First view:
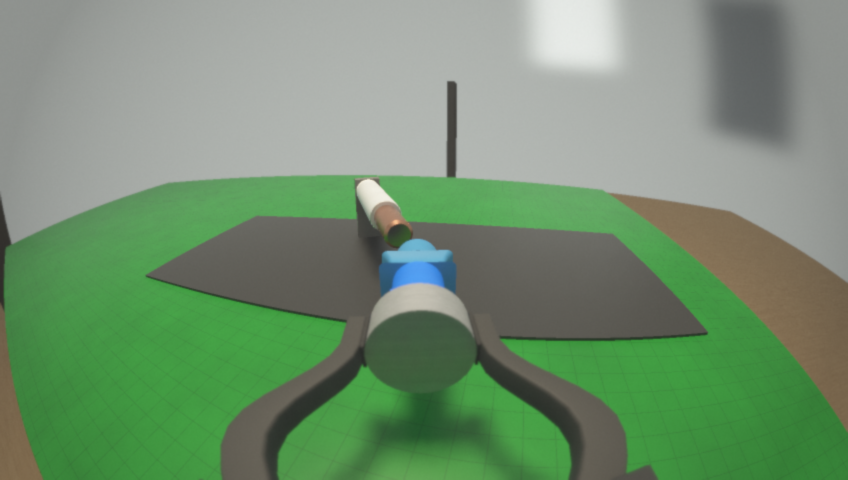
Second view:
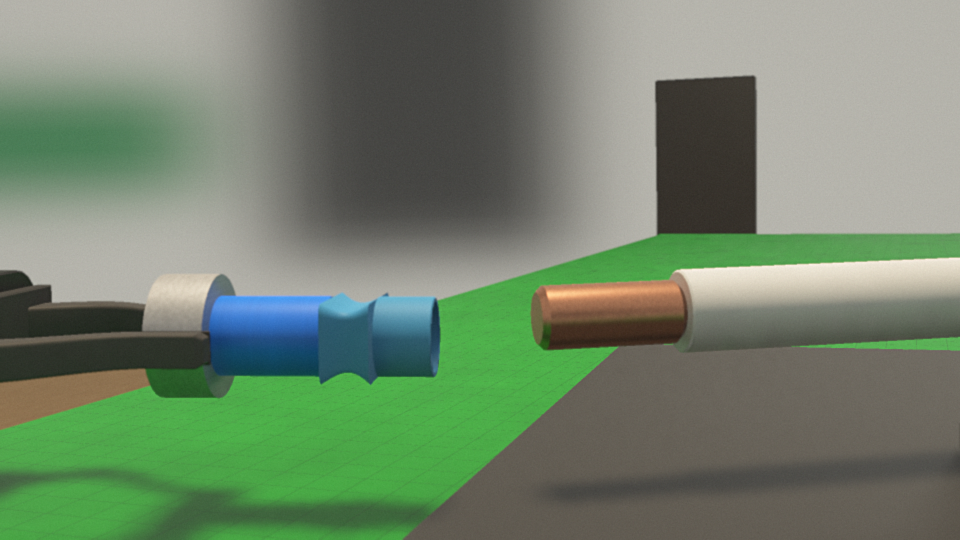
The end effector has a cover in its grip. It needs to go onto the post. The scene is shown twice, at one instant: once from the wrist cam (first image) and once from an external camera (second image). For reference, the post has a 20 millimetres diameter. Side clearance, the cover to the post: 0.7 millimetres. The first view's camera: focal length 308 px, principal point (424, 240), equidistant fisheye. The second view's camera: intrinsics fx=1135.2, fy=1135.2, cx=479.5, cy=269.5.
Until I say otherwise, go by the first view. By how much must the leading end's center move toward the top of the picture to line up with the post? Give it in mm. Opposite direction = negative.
3.6

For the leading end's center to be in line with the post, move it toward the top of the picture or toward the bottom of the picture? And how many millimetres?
3.6 mm up

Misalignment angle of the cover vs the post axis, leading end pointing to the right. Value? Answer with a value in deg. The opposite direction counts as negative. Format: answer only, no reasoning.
15.7

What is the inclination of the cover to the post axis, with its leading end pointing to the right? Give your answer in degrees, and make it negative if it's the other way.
15.7

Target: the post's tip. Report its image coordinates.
(399, 235)

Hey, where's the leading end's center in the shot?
(417, 258)

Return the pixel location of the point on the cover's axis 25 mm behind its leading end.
(417, 278)

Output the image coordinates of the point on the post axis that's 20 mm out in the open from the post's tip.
(406, 245)

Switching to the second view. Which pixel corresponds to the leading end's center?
(435, 336)

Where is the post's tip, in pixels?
(536, 318)

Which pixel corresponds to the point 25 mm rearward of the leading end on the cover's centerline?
(353, 336)

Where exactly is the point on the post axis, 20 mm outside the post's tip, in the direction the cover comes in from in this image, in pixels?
(472, 321)

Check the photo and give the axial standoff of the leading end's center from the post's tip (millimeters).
31.9

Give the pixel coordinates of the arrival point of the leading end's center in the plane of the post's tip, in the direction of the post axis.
(539, 331)

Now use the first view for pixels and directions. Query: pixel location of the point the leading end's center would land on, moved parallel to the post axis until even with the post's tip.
(403, 239)
